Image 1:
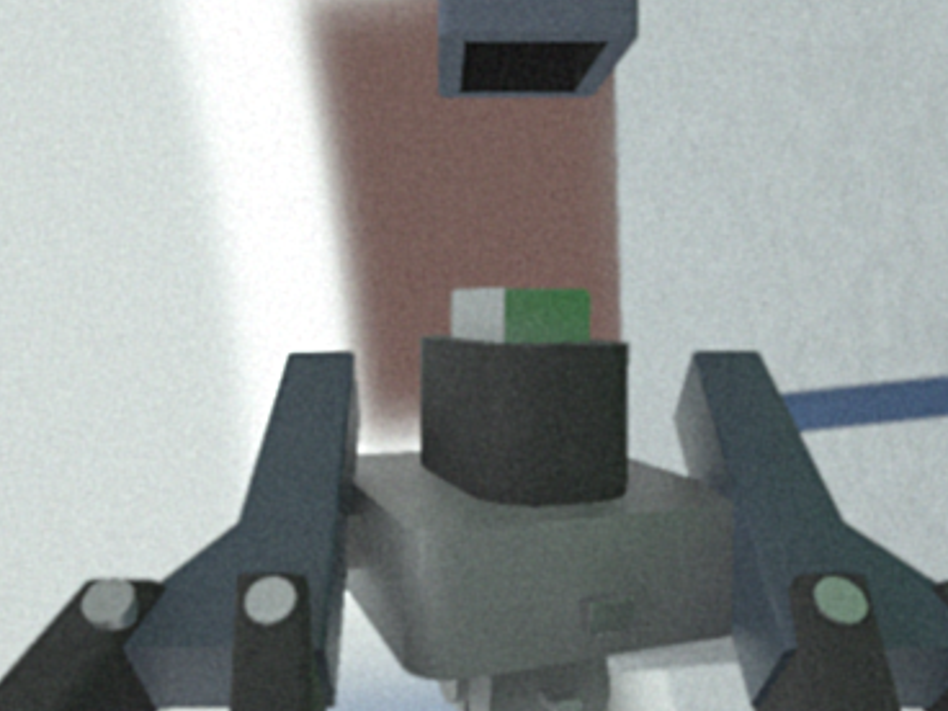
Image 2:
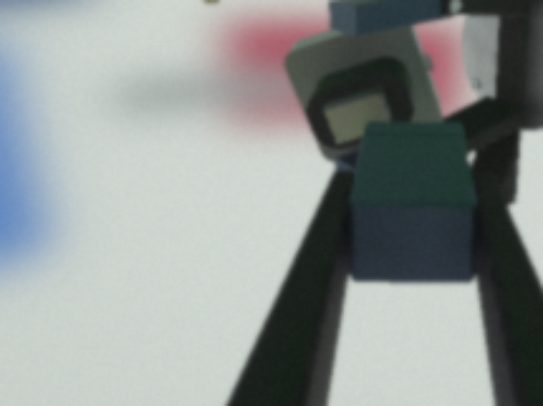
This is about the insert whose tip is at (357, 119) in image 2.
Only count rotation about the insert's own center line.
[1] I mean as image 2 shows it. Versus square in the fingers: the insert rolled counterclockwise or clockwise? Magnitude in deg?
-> Counterclockwise, 19.3 degrees
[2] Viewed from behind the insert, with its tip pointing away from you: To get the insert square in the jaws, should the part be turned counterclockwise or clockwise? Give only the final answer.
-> Counterclockwise
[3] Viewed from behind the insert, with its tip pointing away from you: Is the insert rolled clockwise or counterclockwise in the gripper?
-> Clockwise
